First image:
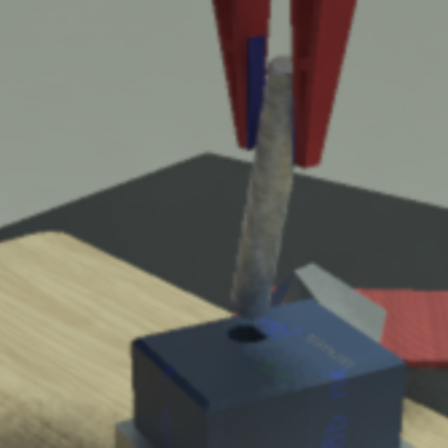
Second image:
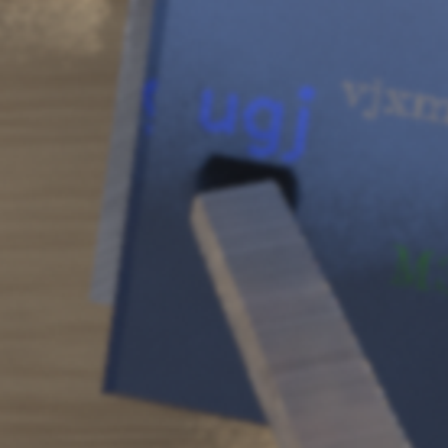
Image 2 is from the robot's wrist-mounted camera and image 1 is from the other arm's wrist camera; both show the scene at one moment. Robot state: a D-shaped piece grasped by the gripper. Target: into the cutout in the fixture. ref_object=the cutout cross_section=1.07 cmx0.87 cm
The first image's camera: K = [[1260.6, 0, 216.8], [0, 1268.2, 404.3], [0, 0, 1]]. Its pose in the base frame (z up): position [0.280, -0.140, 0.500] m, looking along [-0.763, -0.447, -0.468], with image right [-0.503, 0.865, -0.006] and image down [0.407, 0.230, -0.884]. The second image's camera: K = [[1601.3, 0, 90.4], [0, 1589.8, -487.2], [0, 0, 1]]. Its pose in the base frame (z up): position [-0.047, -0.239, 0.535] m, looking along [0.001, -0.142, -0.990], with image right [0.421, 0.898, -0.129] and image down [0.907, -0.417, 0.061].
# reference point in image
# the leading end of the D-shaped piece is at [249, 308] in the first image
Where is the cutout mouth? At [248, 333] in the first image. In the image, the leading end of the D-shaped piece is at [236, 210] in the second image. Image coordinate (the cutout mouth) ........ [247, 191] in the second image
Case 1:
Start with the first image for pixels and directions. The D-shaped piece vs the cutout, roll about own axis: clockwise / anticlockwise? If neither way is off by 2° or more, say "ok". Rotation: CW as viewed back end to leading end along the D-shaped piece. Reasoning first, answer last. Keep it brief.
Across its leading end, its midline runs from [238, 299] to [260, 317]
Matched to the cutout, that would run from [241, 298] to [257, 318]
So it's rolled about 13° anticlockwise
So: anticlockwise

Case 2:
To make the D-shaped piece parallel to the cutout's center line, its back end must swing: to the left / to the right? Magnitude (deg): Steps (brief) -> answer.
Leading end at [249, 308]
50 mm back along its center line: [279, 131]
If it were straight, that would be at [250, 109]
The difference has a component of 28.6 px to the right
At about 4.38 px/mm, that's 28.6 / 4.38 = 6.5 mm
Its back end leans asin(6.5 / 50) = 7° that way, so its leading end points to the left
So: left, 7°

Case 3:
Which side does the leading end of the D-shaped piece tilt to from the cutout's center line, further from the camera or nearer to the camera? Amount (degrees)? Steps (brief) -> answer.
If it were straight, the D-shaped piece would be seen about 66° from end-on
It's seen about 53° from end-on
Its back end leans 66 - 53 = 13° nearer to the camera, so its leading end points further from the camera
So: further, 13°

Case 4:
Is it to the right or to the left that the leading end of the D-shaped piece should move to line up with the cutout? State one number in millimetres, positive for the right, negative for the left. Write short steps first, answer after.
Leading end at [249, 308], cutout at [248, 333]
Gap along the axis ≈ 6.1 mm
Pushed straight in, it lands at [249, 330]
Its miss has a component of 1.0 px to the right
Scale that way ≈ 3.96 px/mm
Offset = 1.0 / 3.96 = 0.3 mm
So: -0.3

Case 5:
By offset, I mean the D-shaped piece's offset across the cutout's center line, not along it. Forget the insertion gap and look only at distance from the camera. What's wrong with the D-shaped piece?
Too far from the camera.

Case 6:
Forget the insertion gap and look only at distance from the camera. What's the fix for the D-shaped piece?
Move it toward the camera.
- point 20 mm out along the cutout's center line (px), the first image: [248, 258]
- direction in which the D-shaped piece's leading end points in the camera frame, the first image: [-0.12, 0.74, 0.66]
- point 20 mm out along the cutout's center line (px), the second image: [240, 292]
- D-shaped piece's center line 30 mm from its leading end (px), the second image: [319, 394]
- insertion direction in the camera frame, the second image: [0.13, -0.06, 0.99]
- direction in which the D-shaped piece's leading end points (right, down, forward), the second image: [-0.14, -0.10, 0.98]
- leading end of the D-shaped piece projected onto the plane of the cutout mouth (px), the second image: [239, 182]
